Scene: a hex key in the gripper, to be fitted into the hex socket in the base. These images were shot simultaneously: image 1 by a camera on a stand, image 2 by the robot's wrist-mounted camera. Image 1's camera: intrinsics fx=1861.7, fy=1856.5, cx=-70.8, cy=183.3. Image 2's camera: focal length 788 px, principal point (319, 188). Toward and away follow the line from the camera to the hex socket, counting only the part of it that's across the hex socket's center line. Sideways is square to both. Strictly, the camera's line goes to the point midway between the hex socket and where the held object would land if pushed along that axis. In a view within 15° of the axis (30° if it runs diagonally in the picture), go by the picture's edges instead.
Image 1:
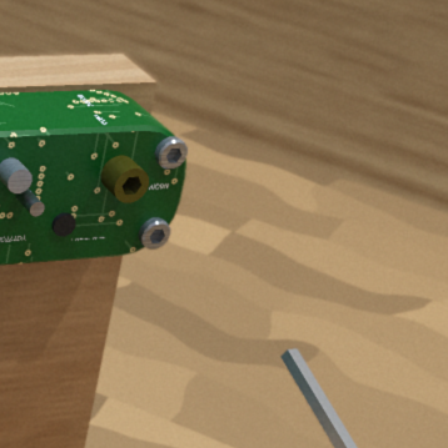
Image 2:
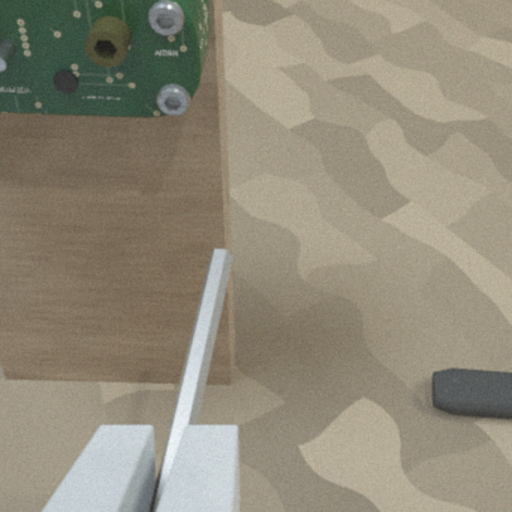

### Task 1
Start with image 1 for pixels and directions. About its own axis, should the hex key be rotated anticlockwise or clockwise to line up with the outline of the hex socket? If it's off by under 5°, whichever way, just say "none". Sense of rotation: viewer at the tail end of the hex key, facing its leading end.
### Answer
none

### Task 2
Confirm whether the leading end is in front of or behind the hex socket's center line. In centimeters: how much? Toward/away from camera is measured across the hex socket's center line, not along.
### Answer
behind, 3.21 cm

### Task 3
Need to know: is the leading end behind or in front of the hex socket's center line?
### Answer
behind
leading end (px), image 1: (289, 355)
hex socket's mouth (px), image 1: (131, 185)
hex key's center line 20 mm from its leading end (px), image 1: (334, 429)
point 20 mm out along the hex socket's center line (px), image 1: (183, 233)
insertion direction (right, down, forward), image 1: [-0.38, -0.44, 0.82]
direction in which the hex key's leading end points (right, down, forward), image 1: [-0.26, -0.60, 0.76]
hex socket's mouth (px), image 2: (105, 49)
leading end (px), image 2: (221, 253)
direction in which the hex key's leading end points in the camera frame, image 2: [0.10, -0.76, 0.65]
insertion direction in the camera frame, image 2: [0.00, -0.63, 0.78]
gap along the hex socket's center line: 2.88 cm
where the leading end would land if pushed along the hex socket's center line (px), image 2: (235, 154)
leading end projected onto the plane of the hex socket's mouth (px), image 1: (212, 281)
